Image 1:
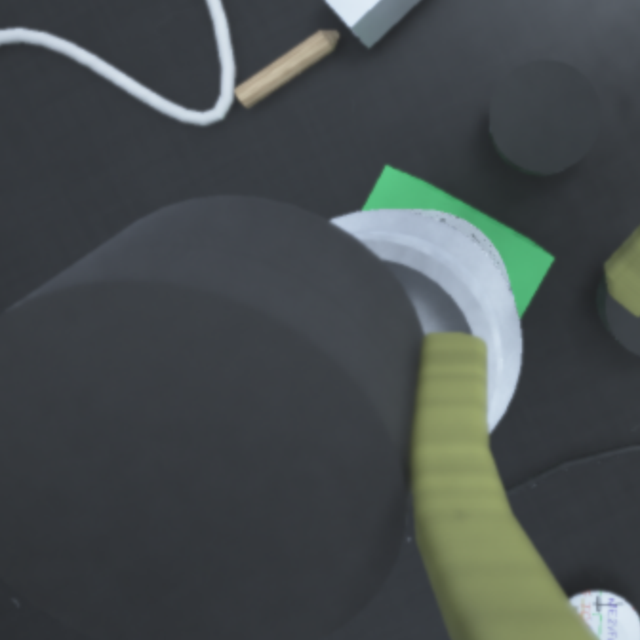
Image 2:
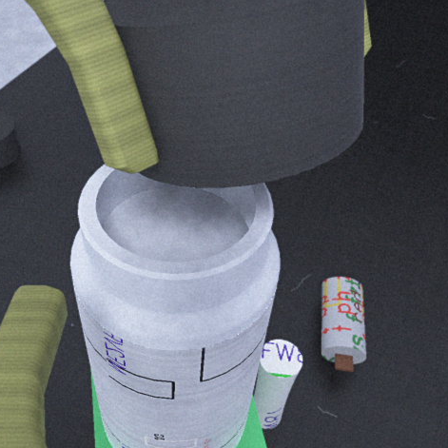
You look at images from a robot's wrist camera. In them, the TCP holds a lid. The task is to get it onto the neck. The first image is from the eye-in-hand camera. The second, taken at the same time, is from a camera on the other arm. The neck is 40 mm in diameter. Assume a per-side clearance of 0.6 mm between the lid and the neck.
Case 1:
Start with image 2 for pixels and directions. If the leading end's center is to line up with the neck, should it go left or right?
Left
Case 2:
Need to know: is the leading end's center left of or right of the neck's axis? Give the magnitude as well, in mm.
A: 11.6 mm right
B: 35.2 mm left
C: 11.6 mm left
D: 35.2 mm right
A
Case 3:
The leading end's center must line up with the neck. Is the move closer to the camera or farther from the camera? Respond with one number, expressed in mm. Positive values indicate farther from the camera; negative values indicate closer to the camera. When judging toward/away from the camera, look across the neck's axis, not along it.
-5.6
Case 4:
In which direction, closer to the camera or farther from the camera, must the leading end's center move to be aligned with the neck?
Closer
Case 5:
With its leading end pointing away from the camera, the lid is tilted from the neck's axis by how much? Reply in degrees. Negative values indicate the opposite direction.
-14
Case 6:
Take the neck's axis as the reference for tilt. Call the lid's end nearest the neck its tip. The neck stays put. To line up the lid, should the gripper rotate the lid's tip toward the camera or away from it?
Rotate the tip 14° away from the camera.
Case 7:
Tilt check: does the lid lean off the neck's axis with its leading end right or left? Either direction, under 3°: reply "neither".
Right
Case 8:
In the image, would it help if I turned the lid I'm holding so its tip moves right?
No
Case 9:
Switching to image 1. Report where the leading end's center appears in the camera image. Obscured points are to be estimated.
(254, 363)
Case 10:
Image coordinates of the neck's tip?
(368, 367)
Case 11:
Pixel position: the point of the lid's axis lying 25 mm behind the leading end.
(175, 490)
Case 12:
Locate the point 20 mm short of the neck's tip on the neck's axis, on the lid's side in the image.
(341, 402)
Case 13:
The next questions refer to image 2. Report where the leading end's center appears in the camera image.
(239, 129)
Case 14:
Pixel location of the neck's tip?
(176, 200)
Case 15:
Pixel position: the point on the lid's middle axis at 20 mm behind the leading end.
(226, 22)
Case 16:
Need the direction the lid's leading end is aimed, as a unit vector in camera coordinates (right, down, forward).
[0.16, 0.82, 0.55]
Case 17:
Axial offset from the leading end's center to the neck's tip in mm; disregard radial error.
14.4 mm
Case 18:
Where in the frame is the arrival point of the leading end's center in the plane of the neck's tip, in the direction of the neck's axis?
(233, 185)
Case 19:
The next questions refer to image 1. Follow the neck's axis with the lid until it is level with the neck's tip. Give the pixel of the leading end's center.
(286, 342)
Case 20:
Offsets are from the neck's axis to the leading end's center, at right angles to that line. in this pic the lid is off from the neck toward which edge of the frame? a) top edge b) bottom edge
a
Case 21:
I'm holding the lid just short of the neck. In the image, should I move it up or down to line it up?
down
